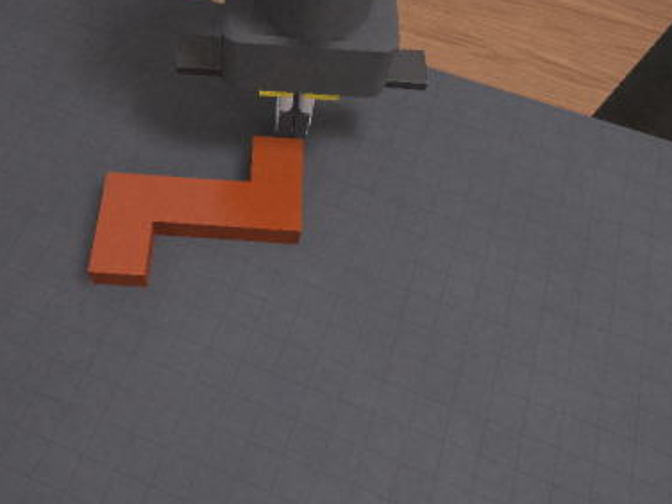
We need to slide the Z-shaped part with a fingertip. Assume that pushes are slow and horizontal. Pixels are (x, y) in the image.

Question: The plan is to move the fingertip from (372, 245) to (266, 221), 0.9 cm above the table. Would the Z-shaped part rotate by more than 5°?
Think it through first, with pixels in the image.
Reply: In the image, it goes mostly left.
The center of mass is at (202, 208).
The push's line passes through the center of mass.
Pushing left, through the center of mass, slides it with almost no turn.
Answer: No
